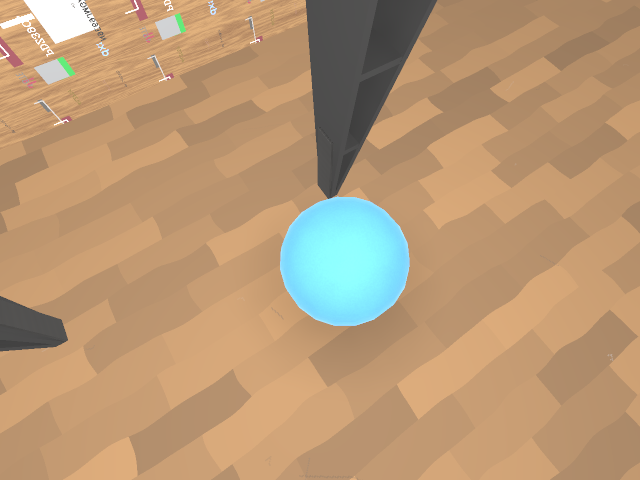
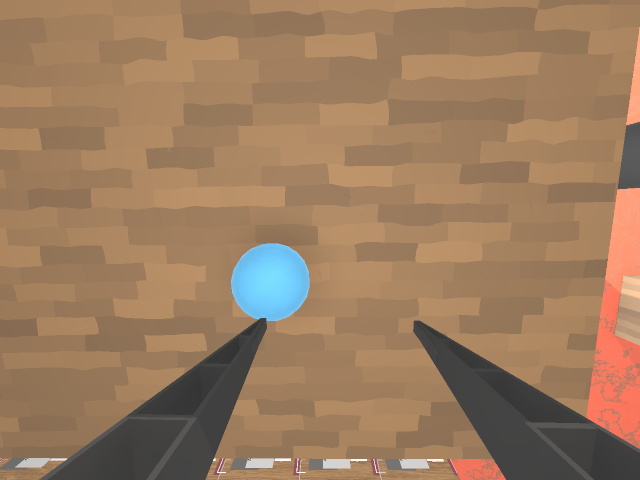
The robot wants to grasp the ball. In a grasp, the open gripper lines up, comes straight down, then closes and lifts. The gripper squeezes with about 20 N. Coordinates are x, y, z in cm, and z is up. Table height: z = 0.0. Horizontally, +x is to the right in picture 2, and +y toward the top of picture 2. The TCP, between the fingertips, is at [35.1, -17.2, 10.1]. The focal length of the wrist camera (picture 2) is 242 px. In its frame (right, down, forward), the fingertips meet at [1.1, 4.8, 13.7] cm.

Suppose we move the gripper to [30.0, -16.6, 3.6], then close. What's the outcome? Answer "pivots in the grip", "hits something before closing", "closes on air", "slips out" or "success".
success

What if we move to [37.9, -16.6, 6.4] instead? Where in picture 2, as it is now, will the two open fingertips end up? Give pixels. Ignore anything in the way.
[317, 292] and [433, 294]

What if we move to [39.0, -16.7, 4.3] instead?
[331, 284] and [435, 286]

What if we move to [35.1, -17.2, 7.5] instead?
[275, 305] and [398, 307]

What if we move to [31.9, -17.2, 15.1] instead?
[149, 385] and [375, 389]

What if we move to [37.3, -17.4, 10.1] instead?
[305, 327] and [452, 329]

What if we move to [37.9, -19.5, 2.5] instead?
[318, 308] and [411, 310]

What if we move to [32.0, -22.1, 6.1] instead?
[239, 360] and [349, 363]

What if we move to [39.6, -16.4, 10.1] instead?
[346, 311] and [495, 314]
